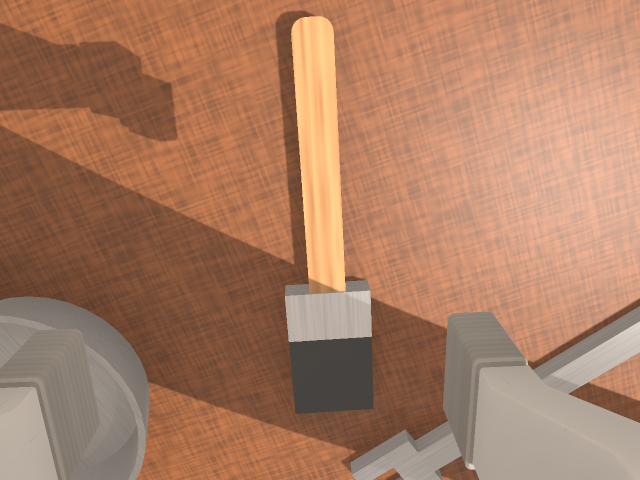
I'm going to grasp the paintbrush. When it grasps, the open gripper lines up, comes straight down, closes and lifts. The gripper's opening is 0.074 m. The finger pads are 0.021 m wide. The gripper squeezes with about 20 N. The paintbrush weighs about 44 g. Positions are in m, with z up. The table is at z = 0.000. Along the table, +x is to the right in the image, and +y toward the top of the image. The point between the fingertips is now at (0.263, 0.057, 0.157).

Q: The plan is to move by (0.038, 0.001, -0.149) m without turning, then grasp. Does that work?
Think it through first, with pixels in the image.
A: Open fingertips: (291, 194) and (446, 188)
Their height above the table: 0.008 m
Way in: clear.
The fingers overlap it by 0.004 m from their tips.
Width at the pads: 0.022 m
Once gripped, the pads press on it head-on.
Weight: about 44 g
Center of mass: (326, 272), 0.042 m horizontally from the middle of where it's gripped
The pads can hold that.
Answer: Yes.

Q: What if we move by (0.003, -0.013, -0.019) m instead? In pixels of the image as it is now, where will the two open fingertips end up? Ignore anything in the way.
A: (137, 378) and (432, 365)

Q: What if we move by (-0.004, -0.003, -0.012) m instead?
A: (95, 361) and (413, 348)

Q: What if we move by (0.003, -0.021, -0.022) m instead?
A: (145, 399) and (428, 386)

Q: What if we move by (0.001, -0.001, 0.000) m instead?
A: (97, 380) and (449, 365)

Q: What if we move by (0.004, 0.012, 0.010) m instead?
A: (84, 352) and (481, 336)
